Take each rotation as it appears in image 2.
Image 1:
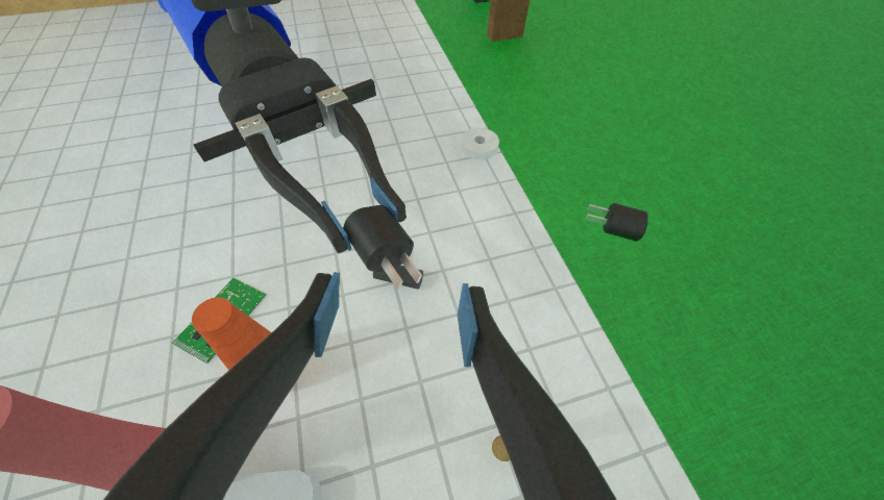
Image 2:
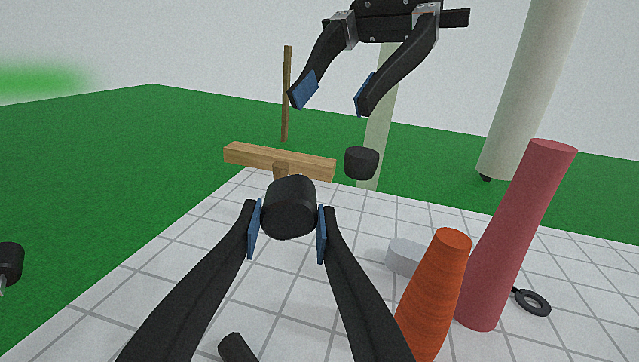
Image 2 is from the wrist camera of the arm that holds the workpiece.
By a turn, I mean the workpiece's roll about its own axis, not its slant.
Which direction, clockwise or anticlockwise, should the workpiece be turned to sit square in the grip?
Clockwise
